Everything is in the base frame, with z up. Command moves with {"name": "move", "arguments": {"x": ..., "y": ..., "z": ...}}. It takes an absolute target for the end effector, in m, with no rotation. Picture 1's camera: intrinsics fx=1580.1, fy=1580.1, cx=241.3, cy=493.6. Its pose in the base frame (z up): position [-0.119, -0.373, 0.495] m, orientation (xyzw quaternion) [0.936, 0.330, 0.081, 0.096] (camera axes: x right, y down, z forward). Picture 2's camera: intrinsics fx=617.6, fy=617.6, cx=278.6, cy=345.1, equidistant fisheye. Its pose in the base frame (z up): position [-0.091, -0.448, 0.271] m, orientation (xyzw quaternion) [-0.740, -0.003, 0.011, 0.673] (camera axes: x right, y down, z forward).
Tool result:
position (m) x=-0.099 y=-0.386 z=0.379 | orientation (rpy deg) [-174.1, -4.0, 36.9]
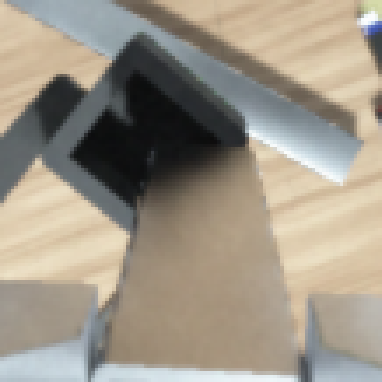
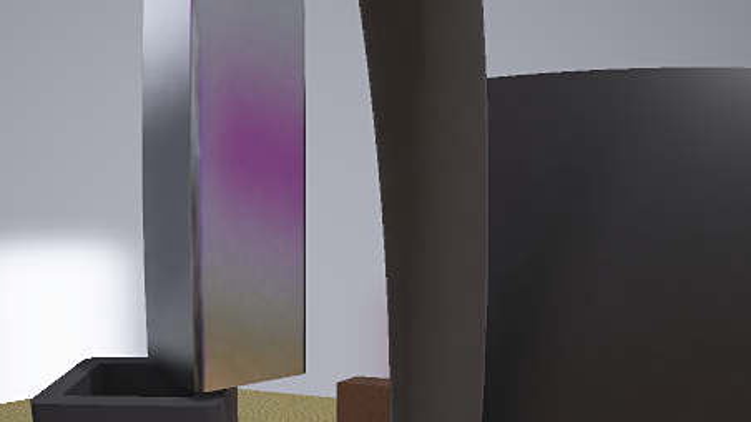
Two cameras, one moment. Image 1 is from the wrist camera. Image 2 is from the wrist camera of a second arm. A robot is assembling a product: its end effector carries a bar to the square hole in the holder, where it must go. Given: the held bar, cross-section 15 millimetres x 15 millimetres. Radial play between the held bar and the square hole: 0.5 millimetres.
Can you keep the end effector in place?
{"name": "move", "arguments": {"x": -0.099, "y": -0.386, "z": 0.379}}

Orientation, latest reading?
[-174.1, -4.0, 36.9]
